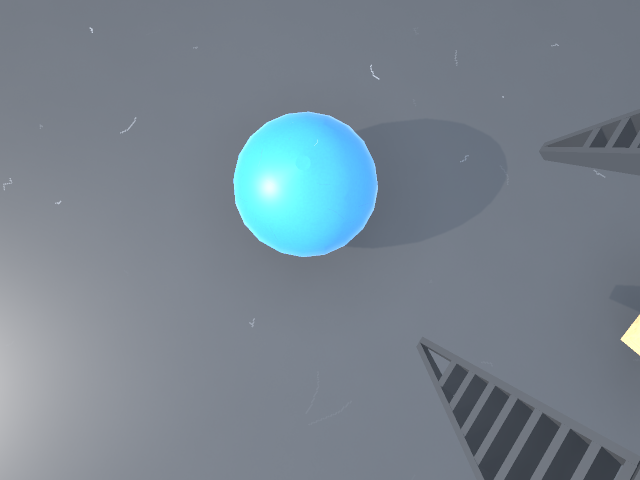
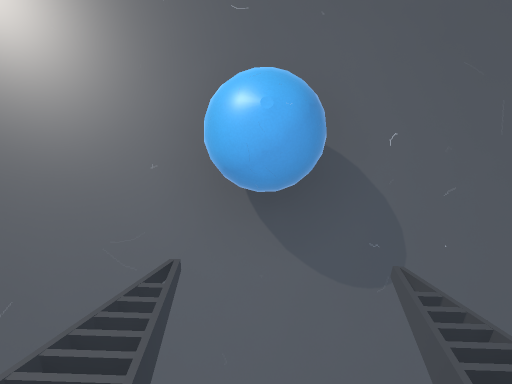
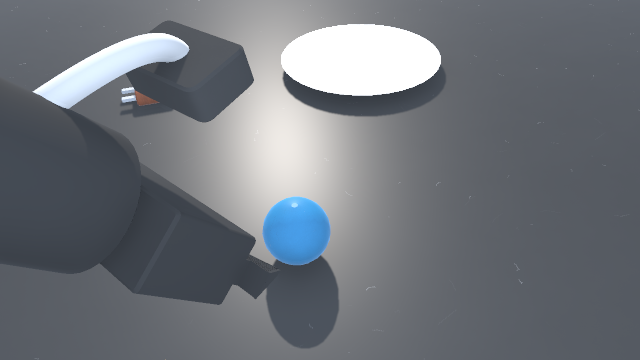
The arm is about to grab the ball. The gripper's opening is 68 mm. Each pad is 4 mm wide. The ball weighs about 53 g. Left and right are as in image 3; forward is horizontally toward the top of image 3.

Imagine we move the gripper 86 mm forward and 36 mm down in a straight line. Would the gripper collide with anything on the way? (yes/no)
yes
